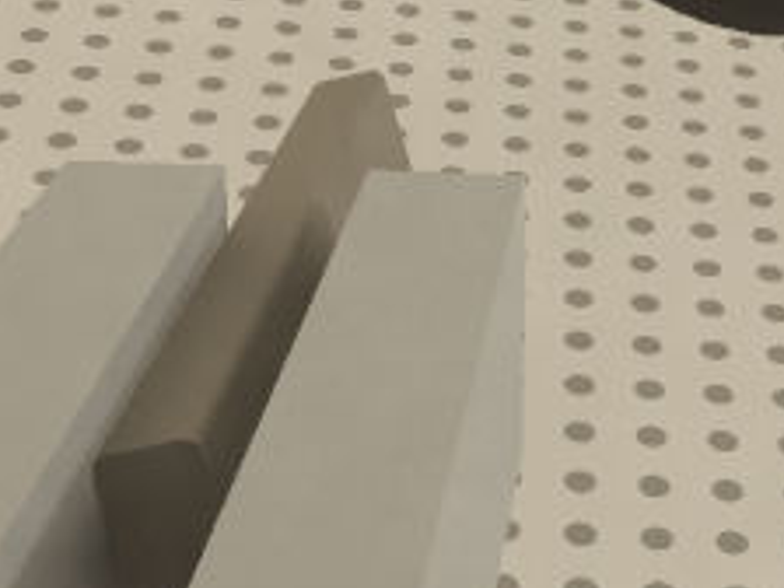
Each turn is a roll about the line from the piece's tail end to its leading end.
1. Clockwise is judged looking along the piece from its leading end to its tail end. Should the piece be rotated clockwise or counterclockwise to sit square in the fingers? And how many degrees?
15° counterclockwise
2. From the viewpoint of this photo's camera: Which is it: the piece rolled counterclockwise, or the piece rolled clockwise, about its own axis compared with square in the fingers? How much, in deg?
15° counterclockwise
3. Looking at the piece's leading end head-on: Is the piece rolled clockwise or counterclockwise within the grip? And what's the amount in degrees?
15° clockwise
